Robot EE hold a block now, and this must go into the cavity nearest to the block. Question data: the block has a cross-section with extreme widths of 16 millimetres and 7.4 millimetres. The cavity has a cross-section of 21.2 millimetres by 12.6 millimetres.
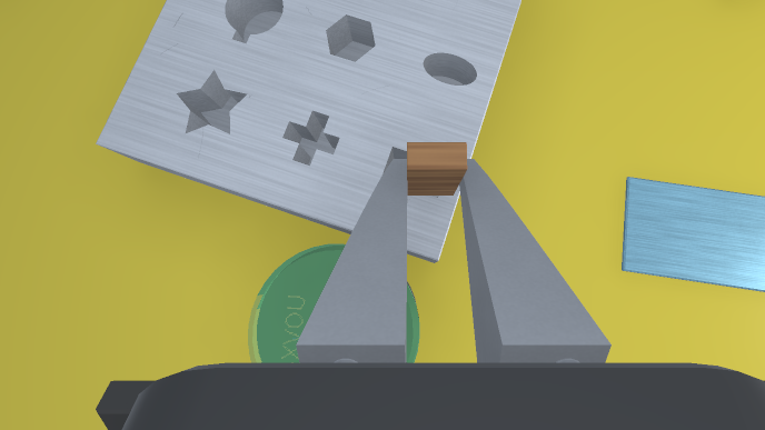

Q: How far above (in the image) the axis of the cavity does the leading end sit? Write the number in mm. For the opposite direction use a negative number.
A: -5

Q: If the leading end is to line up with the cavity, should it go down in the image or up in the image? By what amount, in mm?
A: 5 mm up

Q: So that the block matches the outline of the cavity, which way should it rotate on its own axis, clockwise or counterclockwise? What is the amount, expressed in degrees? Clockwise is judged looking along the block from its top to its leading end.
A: 19 degrees clockwise

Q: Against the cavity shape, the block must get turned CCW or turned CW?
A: CW

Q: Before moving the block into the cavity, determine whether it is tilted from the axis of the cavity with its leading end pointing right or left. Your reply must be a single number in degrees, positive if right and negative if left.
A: 0

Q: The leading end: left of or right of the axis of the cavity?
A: Right

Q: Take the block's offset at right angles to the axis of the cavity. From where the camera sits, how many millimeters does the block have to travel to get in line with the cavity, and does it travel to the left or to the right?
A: 5 mm, to the left

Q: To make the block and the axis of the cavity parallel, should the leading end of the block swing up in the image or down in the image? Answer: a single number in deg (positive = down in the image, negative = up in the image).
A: 0

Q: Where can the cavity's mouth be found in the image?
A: [414, 172]

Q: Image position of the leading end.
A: [430, 185]

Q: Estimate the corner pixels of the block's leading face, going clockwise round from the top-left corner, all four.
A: [407, 174], [452, 174], [453, 195], [407, 195]

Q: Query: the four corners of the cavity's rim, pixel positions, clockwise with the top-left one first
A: [392, 146], [448, 164], [437, 198], [380, 179]

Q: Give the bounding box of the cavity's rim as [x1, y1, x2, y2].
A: [380, 146, 448, 198]

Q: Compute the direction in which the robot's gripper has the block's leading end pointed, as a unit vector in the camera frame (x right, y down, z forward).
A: [0.00, 0.22, 0.98]

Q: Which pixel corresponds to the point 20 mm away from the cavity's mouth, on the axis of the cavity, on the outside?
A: [415, 159]

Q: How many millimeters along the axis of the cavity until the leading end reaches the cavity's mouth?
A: Can't tell exactly when looking along the axis: probably 0 to 14 mm. A look from the side would help.

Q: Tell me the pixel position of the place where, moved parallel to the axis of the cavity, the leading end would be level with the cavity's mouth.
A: [430, 185]

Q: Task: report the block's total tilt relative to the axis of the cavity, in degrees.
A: 0
